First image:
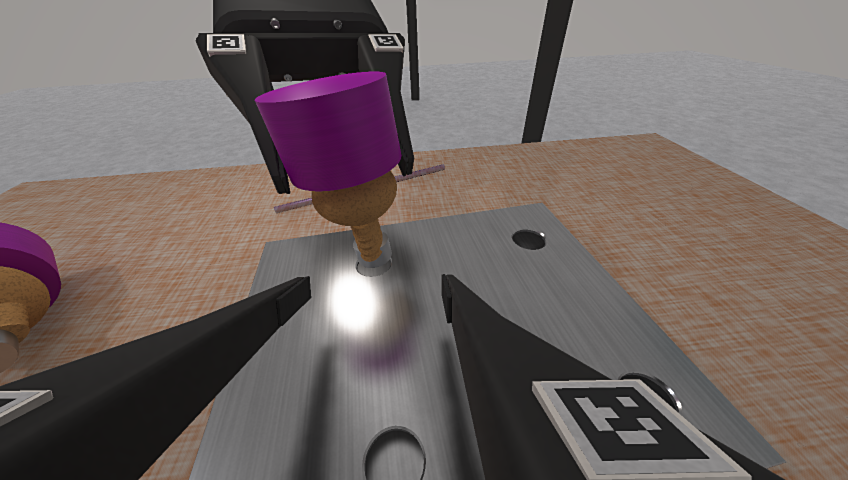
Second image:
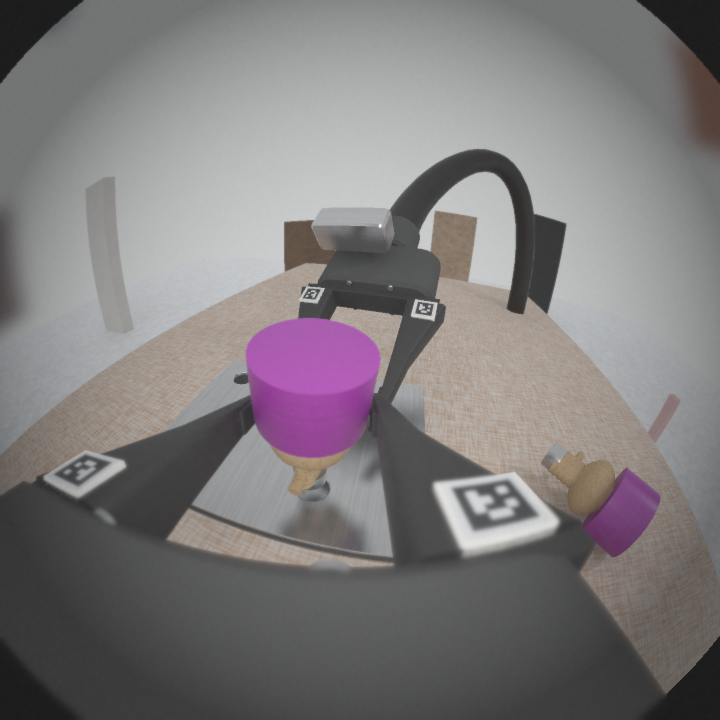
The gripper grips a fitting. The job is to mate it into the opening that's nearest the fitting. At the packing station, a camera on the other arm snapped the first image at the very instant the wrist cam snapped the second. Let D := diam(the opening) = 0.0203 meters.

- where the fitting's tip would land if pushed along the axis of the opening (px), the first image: (377, 265)
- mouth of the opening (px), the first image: (373, 263)

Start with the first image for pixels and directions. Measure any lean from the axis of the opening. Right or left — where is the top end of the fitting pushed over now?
It is pushed over to the left.
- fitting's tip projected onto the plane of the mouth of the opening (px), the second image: (310, 483)
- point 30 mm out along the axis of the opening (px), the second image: (308, 455)
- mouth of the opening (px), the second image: (312, 487)
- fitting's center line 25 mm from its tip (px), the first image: (364, 220)
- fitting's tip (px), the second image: (310, 476)
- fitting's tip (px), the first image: (375, 257)
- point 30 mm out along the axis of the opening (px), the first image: (366, 222)

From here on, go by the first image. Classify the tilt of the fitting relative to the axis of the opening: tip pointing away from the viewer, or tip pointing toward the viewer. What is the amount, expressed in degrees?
5° toward

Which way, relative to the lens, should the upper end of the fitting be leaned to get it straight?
Toward the lens
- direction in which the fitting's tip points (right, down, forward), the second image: [-0.13, 0.82, 0.56]

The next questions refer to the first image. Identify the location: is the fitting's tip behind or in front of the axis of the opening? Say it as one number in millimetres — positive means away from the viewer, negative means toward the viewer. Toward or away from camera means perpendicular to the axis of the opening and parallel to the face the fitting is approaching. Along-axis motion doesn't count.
-2.5

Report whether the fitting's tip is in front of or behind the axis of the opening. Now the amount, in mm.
2.5 mm in front

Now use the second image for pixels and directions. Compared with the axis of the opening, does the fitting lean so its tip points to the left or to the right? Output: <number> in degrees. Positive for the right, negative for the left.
-3

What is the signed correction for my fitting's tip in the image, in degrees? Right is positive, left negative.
3°
